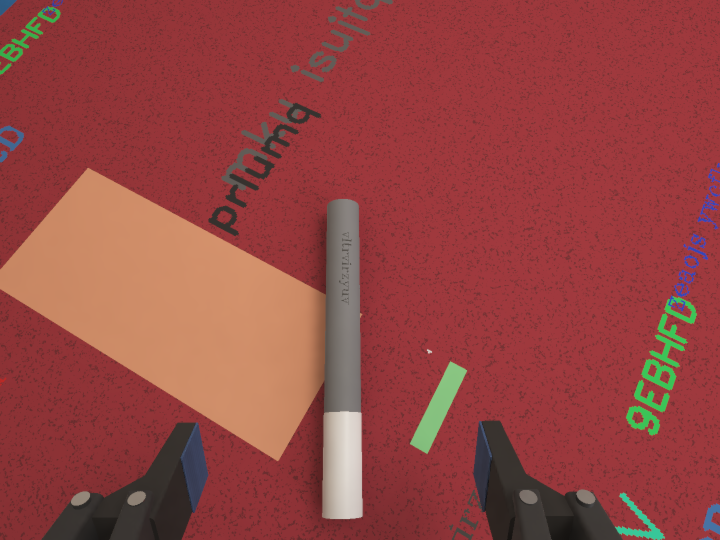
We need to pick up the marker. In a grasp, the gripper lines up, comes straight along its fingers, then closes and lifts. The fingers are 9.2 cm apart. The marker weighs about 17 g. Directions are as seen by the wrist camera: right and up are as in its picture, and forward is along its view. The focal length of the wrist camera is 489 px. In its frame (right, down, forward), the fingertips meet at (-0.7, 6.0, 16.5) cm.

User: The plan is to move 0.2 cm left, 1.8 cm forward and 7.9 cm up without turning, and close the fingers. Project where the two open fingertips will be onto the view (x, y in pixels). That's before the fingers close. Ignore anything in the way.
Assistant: (213, 221) and (458, 218)

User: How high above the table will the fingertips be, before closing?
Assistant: 6.2 cm

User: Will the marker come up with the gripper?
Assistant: No

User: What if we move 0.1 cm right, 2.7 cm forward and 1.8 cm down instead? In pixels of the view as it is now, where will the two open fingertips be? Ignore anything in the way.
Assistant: (227, 469) and (461, 468)

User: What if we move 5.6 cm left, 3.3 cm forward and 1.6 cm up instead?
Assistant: (91, 380) and (317, 378)

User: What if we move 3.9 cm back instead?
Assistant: (155, 504) and (512, 503)
